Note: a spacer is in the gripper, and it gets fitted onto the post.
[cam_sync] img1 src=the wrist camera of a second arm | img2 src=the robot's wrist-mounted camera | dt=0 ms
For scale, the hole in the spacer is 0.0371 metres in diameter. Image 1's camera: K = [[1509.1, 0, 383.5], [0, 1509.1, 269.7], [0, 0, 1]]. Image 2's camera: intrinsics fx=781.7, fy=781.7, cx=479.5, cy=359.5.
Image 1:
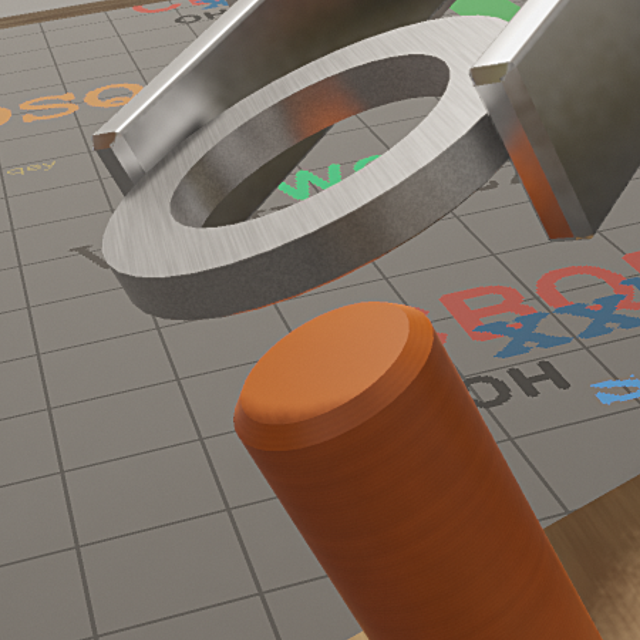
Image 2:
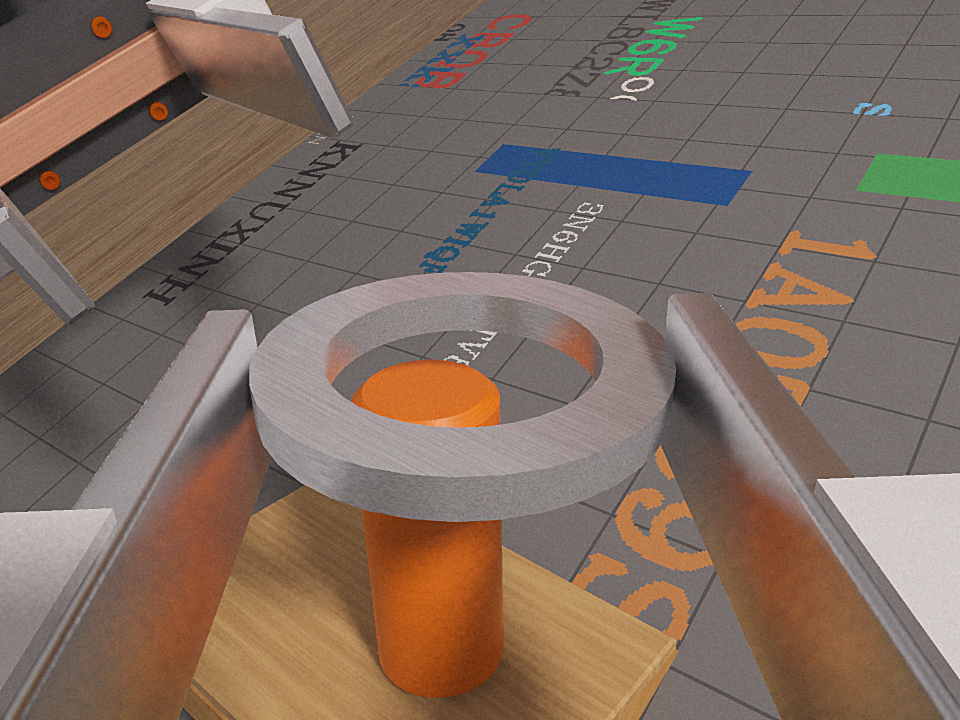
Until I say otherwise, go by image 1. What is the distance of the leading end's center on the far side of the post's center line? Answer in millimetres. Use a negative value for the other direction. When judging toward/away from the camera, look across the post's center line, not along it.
19

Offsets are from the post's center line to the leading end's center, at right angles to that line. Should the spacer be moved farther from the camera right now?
No

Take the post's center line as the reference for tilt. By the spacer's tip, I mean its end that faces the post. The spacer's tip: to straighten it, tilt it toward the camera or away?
Away, by 2°.

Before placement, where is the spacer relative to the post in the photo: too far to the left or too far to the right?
It's too far to the right.

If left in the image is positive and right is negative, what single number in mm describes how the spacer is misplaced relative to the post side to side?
-11 mm

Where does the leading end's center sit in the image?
(331,179)

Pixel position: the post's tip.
(324,360)

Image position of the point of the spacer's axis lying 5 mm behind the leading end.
(312,145)

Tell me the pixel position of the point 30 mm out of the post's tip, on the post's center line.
(193,139)

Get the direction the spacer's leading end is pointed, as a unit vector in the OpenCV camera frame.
[0.44, 0.80, 0.41]

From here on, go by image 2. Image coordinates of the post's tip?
(424,388)

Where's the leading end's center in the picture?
(463,390)

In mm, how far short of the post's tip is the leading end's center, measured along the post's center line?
11 mm

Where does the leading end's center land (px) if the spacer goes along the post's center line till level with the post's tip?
(466,456)

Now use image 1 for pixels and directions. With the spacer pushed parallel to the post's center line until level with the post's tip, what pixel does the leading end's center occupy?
(370,251)

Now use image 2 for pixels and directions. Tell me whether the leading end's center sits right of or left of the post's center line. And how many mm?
right, 6 mm

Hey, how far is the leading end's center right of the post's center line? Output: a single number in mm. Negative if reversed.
6
